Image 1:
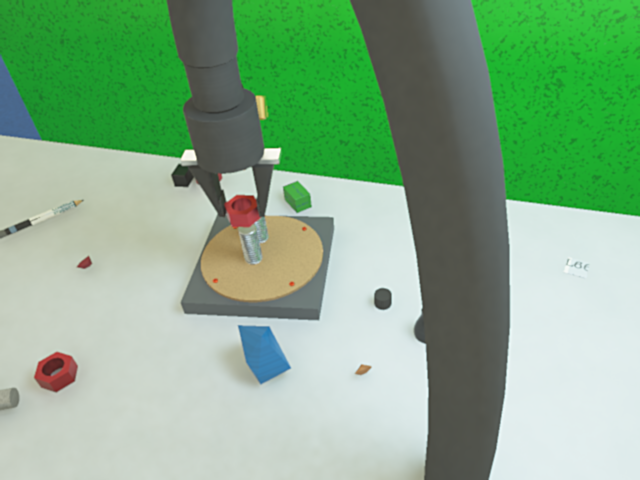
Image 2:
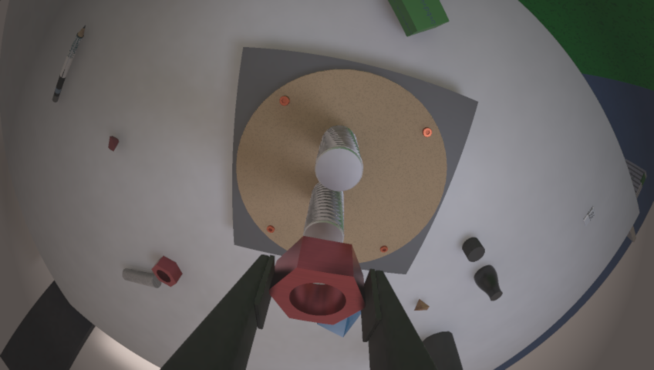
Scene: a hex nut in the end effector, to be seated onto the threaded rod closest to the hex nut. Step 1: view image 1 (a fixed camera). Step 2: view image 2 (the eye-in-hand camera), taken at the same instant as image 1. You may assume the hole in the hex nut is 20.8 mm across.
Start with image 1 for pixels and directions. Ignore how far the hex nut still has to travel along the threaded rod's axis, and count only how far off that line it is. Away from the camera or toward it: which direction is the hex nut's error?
Toward the camera.
